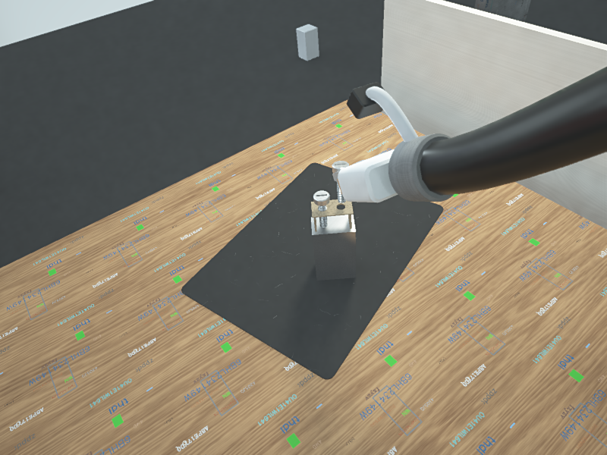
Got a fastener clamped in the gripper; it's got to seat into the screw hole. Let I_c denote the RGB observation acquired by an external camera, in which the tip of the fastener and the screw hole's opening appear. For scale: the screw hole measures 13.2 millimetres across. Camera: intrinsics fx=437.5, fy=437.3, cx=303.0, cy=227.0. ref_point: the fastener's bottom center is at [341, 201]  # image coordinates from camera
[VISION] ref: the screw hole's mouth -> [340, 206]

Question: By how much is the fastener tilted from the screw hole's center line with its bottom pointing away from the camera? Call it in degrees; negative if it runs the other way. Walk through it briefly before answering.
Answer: If it were straight, the fastener would be seen about 48° from end-on
It's seen about 58° from end-on
Its top leans 58 - 48 = 10° away from the camera, so its bottom points towards the camera
Final answer: -10
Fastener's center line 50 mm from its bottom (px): [340, 170]
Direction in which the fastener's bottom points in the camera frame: [0.08, 0.81, 0.58]
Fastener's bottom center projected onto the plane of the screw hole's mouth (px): [342, 206]
